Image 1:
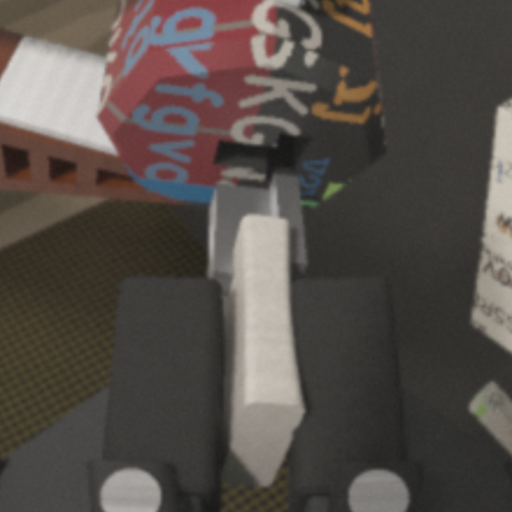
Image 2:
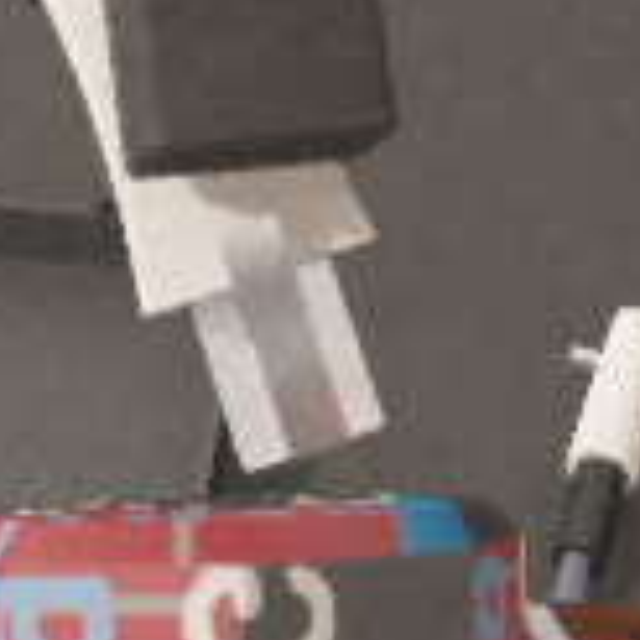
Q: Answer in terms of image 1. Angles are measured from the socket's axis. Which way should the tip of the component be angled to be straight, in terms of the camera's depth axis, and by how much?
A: Toward the camera, 16°

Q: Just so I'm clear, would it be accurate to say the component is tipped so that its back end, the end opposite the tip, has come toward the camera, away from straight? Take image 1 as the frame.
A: Yes

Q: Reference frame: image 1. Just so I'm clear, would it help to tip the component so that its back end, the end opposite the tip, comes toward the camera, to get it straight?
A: No

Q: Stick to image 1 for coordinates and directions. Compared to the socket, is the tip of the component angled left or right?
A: Left.

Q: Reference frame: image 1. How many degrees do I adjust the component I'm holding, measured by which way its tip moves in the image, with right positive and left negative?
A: 2°

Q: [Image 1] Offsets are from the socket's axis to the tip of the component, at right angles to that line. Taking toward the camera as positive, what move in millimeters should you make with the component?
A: 4 mm

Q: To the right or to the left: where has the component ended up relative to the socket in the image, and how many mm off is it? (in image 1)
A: To the left, 1 mm
